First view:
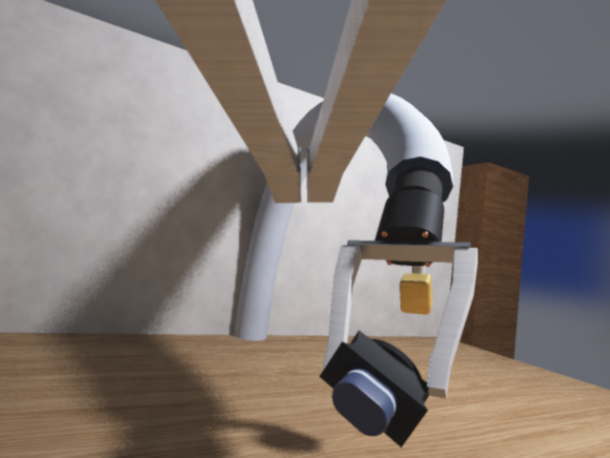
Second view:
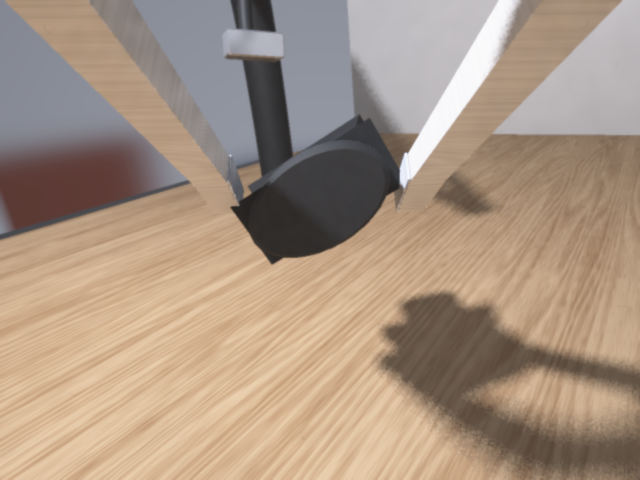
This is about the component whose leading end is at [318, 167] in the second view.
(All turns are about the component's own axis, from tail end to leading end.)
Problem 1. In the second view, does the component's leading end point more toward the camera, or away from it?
away

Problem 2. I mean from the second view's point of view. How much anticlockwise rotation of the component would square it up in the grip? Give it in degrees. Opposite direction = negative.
-32

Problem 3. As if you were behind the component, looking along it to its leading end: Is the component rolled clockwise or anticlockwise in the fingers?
anticlockwise

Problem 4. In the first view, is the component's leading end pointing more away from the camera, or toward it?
toward
